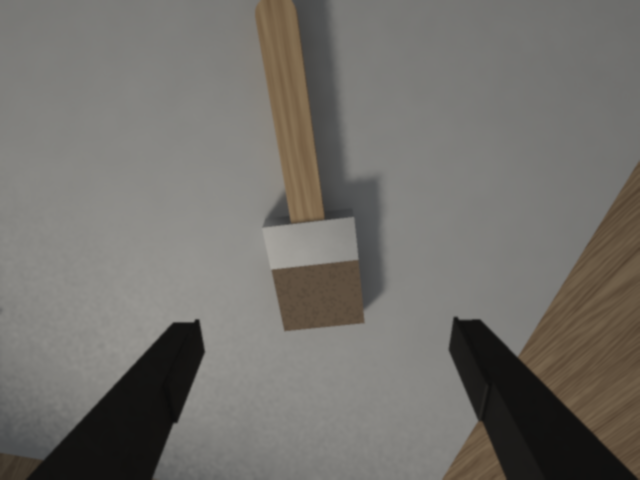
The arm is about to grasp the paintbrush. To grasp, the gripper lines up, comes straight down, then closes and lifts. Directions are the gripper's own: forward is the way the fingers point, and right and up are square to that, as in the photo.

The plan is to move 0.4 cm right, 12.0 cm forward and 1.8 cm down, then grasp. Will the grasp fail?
Yes

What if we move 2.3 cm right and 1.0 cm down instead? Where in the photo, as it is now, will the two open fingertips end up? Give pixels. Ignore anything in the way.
[291, 363] and [530, 361]

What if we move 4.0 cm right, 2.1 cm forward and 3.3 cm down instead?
[347, 370] and [536, 369]

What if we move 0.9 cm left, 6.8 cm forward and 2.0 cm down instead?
[232, 270] and [380, 269]

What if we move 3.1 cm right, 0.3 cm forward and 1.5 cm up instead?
[319, 280] and [579, 278]

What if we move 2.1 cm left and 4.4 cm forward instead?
[177, 257] and [356, 255]

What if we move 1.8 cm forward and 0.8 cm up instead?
[215, 274] and [436, 272]

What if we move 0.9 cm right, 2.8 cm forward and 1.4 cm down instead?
[257, 314] and [448, 312]

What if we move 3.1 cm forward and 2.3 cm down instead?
[235, 329] and [417, 327]
